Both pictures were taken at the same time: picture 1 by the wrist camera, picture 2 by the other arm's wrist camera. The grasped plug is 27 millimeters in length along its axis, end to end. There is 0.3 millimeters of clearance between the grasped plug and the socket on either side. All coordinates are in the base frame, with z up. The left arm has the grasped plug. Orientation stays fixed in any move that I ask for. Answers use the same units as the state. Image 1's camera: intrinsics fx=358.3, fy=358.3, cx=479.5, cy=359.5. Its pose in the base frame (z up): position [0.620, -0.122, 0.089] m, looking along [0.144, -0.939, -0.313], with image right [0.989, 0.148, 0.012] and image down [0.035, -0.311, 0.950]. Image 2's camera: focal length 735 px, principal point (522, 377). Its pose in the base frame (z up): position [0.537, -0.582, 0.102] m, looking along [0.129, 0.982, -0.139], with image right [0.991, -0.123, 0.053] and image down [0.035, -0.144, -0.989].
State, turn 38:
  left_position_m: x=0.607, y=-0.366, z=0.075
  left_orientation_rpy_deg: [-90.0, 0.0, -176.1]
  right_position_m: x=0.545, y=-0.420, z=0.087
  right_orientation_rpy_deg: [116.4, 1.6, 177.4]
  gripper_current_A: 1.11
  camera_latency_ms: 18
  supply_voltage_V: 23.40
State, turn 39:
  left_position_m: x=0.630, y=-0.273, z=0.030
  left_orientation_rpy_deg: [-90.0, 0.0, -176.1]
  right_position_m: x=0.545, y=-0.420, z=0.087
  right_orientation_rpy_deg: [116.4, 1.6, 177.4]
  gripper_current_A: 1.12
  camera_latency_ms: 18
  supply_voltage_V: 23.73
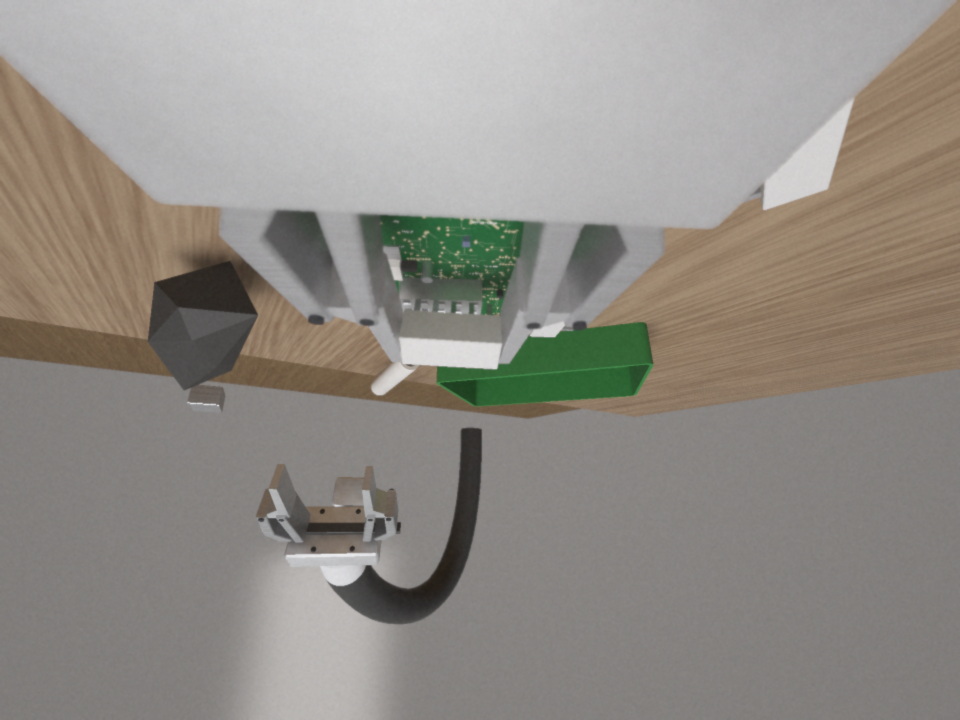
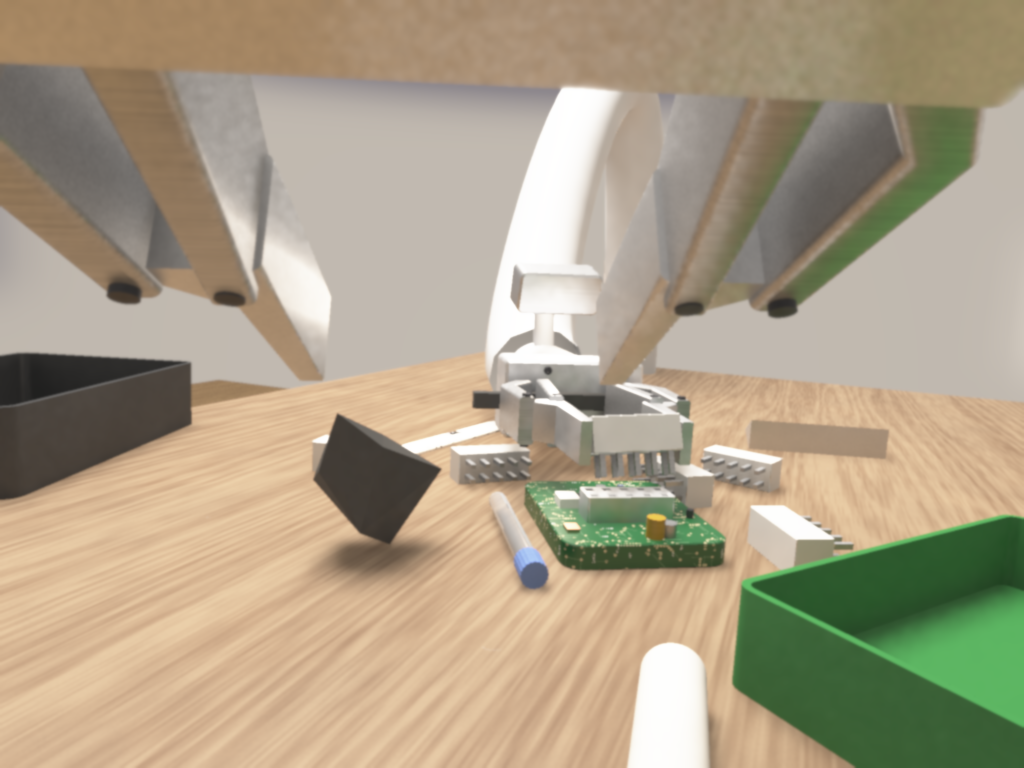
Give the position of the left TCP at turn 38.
x=0.607, y=-0.366, z=0.075
